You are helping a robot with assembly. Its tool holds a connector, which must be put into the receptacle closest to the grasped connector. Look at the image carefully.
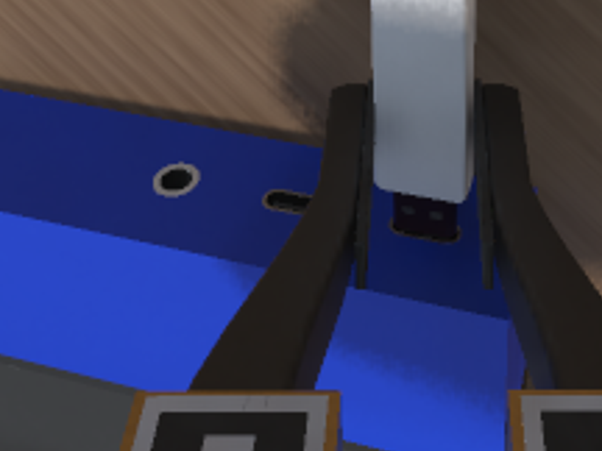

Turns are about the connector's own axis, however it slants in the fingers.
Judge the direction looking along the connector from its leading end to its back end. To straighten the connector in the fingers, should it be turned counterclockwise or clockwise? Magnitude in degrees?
clockwise, 15 degrees
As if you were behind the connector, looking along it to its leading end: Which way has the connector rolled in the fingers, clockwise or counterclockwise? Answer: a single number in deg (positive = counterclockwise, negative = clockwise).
-15
